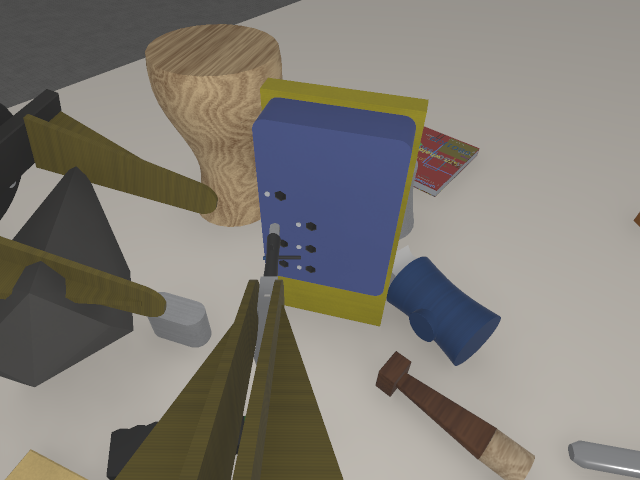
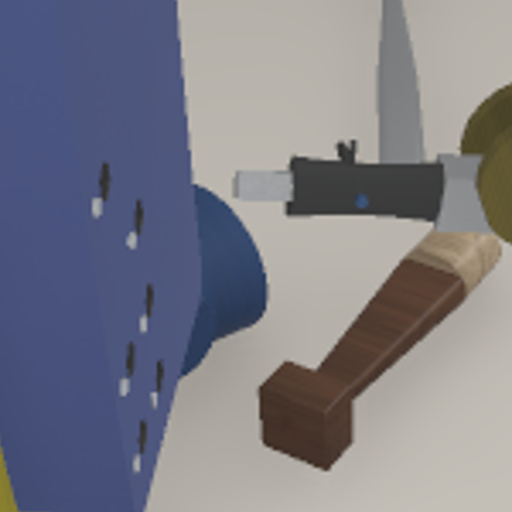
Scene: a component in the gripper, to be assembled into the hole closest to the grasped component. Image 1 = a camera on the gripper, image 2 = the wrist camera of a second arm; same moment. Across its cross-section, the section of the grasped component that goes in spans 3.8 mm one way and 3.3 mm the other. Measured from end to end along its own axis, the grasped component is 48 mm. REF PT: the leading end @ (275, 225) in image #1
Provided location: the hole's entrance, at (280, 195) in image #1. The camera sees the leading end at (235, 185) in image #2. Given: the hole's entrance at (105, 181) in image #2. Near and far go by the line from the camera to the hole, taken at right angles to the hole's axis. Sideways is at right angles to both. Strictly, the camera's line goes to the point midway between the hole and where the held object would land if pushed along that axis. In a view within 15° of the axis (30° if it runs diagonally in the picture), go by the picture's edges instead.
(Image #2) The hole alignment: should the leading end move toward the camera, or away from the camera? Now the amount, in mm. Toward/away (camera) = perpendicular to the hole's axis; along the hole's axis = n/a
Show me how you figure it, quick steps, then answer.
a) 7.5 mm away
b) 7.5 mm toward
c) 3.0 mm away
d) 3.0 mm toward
Image #2: leading end at (235, 185), hole at (105, 181)
Image #1: leading end at (275, 225), hole at (280, 195)
Let g be the gap along the axis, d the offset away from image #2's camera, and s the offset downward in image #2
s ≈ 0.2 mm
In image #2 it looks 14.0 mm out along the axis: 0.97 g + 0.25 d = 14.0
In image #1 it looks 2.9 mm across the axis (right is positive): 0.99 d - 0.17 s = 2.9
Solving: g = 13.7 mm, d = 3.0 mm
Answer: d
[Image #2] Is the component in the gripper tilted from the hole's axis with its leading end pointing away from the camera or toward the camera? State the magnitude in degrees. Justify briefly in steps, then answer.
If it were straight, the component would be seen about 81° from end-on
It's seen about 97° from end-on
Its tail end leans 97 - 81 = 16° away from the camera, so its leading end points toward the camera
Answer: toward, 16°
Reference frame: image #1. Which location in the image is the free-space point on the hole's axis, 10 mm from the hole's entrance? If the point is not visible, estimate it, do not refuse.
(271, 213)
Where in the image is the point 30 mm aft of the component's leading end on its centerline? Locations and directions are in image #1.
(268, 304)
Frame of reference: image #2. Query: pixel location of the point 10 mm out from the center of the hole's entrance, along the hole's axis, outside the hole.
(196, 182)
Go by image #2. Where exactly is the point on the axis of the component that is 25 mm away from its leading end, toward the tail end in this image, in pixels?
(459, 193)
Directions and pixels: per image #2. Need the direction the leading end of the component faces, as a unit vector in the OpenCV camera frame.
[-0.98, 0.00, -0.20]
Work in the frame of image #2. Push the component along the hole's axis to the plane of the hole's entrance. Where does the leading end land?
(112, 183)
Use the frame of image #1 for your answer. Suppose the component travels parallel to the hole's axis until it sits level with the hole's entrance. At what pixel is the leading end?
(286, 200)
